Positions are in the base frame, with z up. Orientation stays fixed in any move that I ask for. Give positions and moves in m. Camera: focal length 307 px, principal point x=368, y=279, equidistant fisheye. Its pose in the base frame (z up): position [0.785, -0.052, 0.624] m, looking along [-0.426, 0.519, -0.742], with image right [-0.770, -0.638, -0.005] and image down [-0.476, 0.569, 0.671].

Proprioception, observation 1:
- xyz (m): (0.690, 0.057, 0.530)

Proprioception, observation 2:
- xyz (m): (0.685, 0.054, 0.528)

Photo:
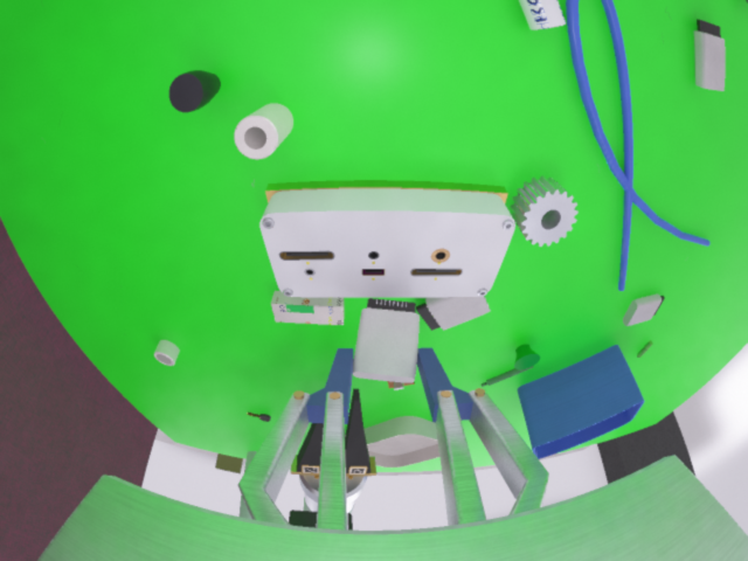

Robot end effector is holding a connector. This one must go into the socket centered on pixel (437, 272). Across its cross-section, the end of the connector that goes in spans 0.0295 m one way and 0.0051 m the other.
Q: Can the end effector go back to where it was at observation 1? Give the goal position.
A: (0.690, 0.057, 0.530)

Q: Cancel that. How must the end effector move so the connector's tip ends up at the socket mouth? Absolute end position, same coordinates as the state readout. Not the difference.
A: (0.680, 0.021, 0.525)

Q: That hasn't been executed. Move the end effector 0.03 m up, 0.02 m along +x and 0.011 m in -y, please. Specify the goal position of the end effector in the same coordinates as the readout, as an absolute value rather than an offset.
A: (0.705, 0.043, 0.558)
